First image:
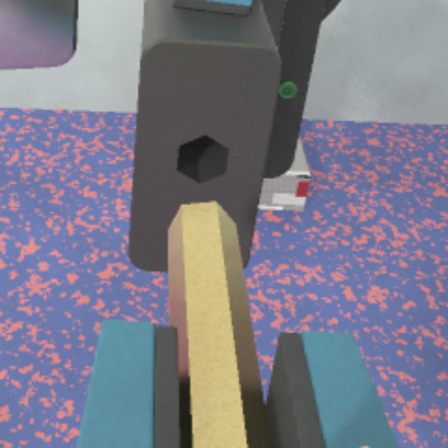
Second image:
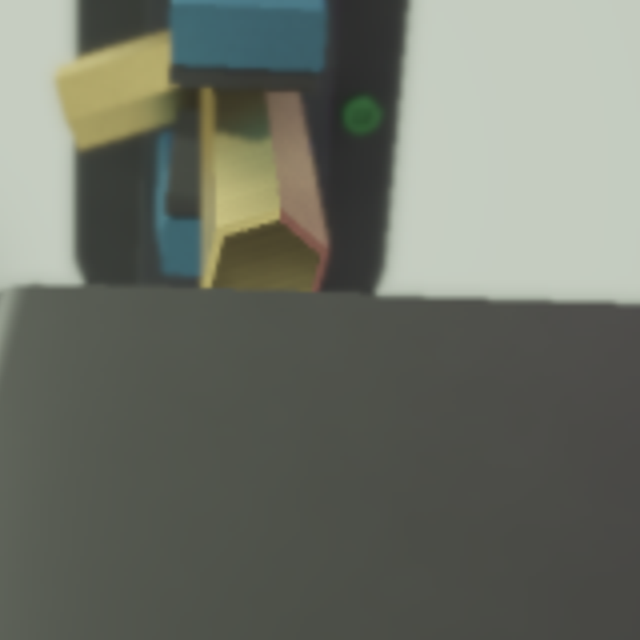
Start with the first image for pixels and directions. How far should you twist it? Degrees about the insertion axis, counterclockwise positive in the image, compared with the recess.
+19

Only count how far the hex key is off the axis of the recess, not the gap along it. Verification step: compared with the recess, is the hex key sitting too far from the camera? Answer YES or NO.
NO

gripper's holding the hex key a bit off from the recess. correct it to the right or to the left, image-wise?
to the right
